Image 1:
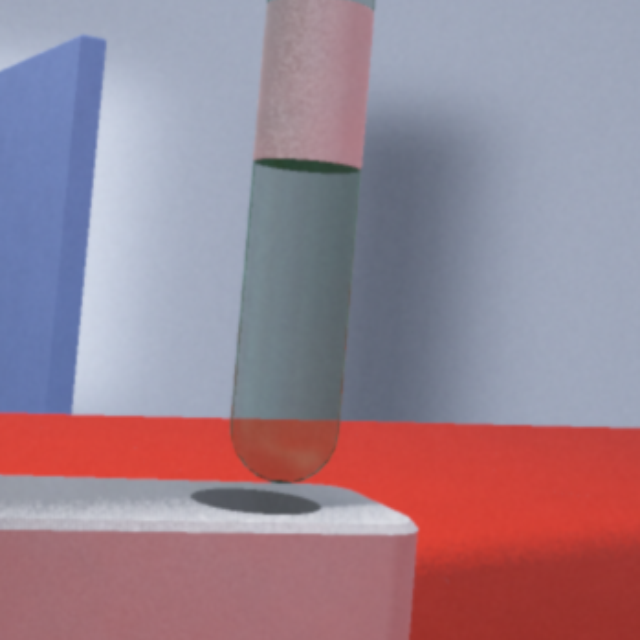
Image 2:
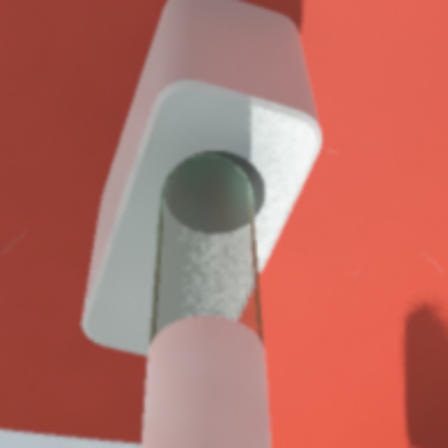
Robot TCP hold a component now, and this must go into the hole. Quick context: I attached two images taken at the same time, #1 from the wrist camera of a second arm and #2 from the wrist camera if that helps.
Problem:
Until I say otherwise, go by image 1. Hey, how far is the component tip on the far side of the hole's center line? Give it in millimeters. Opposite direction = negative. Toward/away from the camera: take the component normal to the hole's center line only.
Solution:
5.5

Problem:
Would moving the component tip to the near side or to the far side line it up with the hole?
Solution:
near side

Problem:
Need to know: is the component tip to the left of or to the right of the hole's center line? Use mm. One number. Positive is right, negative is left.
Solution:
3.9
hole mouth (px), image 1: (255, 501)
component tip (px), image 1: (279, 481)
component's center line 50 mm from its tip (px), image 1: (304, 200)
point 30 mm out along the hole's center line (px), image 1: (270, 326)
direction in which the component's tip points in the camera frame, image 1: [-0.09, 1.00, -0.04]
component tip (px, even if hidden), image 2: (206, 175)
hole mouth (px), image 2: (215, 193)
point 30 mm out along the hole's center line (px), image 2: (216, 278)
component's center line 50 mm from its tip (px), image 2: (206, 333)
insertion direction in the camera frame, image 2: [0.00, -0.63, 0.77]
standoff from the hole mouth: 2.7 mm
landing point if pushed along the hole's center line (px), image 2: (206, 169)
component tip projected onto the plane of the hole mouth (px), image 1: (278, 497)
